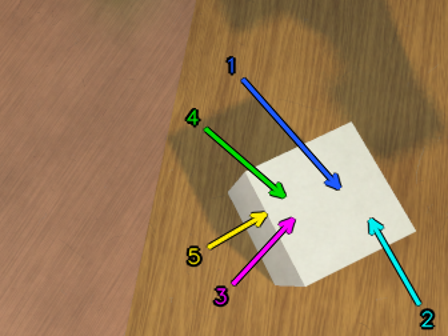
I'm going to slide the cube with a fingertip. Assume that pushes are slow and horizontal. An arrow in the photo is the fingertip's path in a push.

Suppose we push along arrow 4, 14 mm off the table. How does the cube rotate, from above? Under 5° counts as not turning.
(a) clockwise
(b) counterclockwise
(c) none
c
